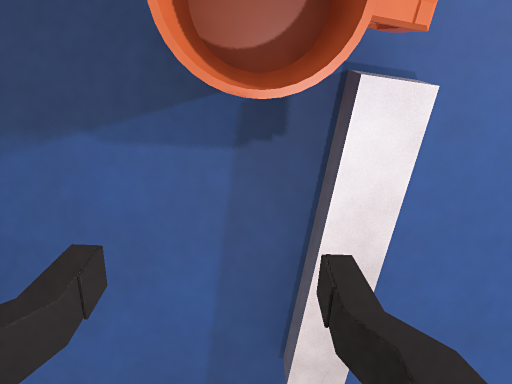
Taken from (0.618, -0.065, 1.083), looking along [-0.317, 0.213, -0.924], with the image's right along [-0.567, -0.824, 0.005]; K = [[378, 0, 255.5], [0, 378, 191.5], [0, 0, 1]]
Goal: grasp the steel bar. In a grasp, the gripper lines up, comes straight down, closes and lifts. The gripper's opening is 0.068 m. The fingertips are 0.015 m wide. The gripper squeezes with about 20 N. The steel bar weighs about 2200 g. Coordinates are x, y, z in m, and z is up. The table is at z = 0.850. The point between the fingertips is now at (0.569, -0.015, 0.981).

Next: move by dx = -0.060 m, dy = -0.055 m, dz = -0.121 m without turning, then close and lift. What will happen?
It swings in the fingers, since they grip too far from its center of mass.
